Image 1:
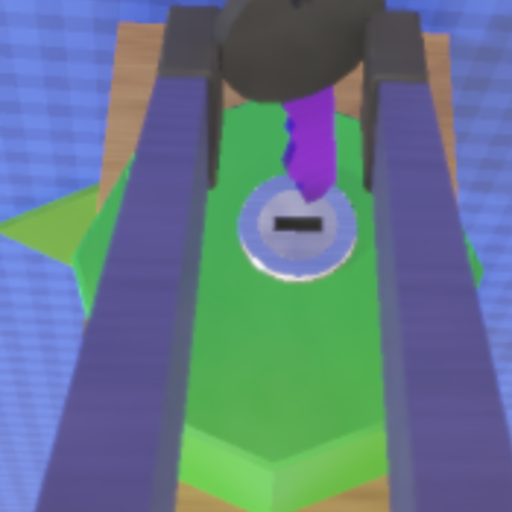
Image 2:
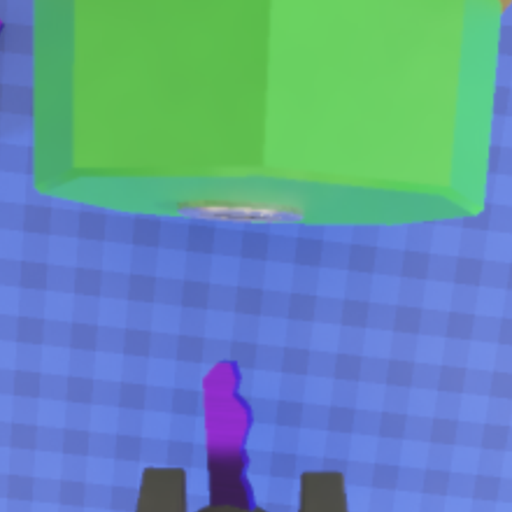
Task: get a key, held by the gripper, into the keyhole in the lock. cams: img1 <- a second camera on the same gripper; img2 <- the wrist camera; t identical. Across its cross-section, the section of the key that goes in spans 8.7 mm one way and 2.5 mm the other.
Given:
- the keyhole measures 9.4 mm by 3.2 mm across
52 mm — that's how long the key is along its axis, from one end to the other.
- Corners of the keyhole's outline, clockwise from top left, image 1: [273, 215], [323, 217], [323, 232], [272, 231]
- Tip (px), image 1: [310, 196]
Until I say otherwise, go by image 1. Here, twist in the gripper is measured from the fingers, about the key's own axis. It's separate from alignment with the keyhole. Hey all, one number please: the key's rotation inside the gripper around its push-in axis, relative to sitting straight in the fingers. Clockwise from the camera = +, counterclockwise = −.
-25°
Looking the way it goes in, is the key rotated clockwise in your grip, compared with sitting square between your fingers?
No
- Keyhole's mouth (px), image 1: [298, 224]
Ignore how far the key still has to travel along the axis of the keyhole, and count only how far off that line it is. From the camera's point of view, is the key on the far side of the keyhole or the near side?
The near side
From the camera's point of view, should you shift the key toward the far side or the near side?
The far side
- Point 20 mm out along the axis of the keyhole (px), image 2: [235, 332]
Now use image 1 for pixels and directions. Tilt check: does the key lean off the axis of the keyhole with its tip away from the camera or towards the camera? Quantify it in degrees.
Towards, 9°
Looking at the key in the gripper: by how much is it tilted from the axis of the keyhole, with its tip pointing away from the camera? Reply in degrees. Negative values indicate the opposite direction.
-9
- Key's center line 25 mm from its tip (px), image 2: [233, 496]
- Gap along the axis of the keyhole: 25.0 mm
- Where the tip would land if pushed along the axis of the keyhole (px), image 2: [232, 212]
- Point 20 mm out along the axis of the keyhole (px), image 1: [302, 171]
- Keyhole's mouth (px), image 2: [240, 216]
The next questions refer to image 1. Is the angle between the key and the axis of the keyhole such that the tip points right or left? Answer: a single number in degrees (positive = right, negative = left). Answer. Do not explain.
+5
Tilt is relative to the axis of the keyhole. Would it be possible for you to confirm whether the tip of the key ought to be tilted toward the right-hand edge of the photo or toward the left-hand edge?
It ought to be tilted toward the left-hand edge.
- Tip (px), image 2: [226, 361]
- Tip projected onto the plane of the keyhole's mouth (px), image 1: [304, 261]
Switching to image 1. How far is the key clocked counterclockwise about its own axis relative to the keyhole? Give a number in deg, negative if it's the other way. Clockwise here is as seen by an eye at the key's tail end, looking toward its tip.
+25
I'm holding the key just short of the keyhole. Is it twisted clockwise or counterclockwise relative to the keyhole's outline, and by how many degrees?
Counterclockwise, 25 degrees.
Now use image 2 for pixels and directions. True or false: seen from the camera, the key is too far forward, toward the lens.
True
